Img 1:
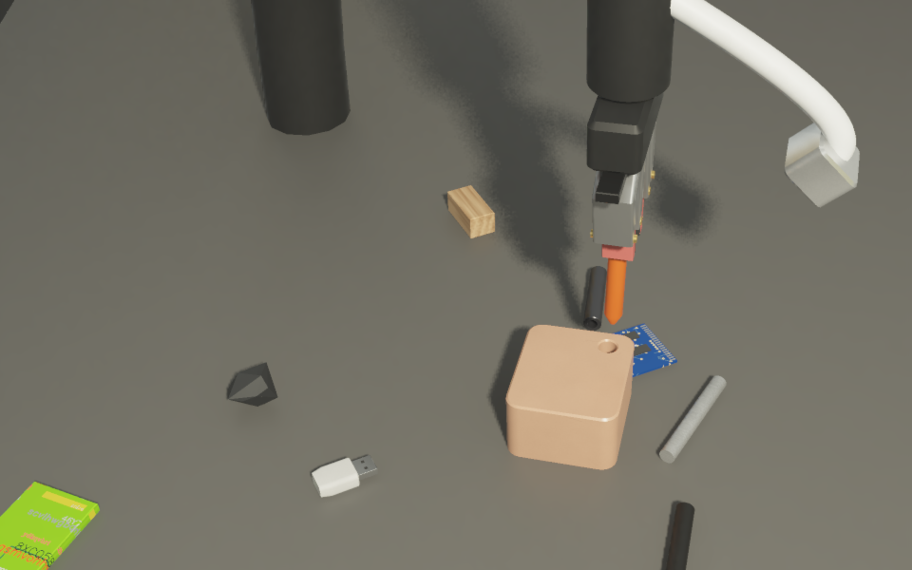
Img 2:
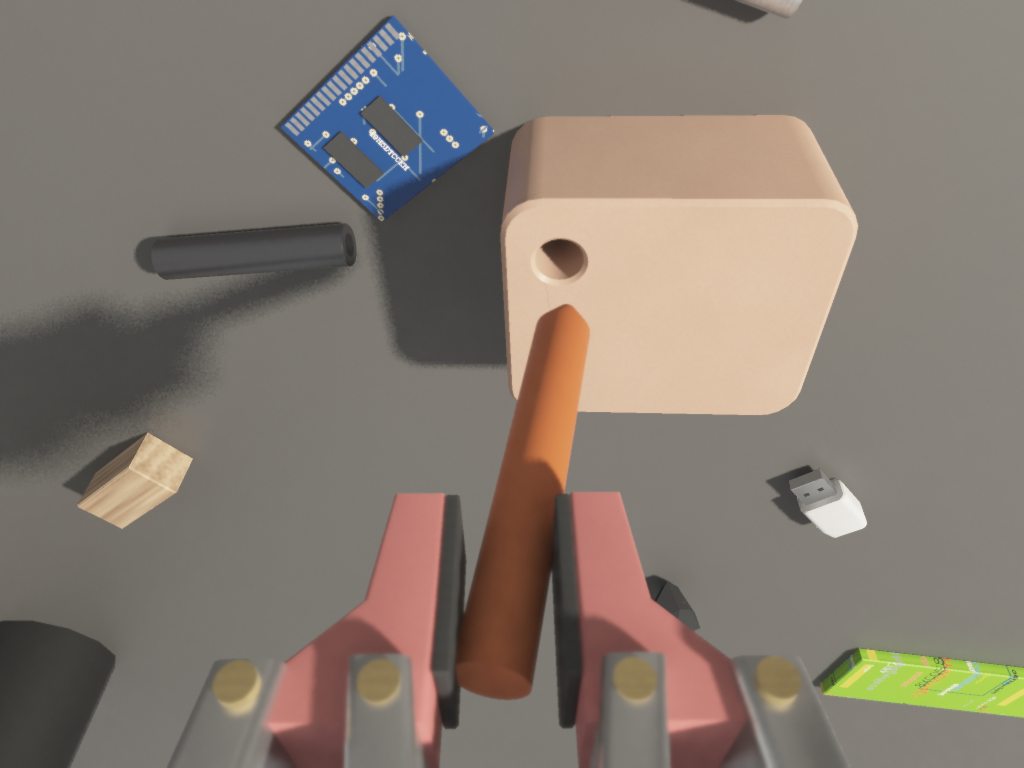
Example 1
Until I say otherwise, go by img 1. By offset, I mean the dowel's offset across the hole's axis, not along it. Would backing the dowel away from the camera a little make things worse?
No
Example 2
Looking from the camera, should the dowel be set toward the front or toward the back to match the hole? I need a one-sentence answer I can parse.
It should be set toward the back.
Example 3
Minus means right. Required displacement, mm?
2.2 mm
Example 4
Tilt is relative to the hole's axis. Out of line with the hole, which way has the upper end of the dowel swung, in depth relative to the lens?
Away from the lens
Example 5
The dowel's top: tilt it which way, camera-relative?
Toward the camera.
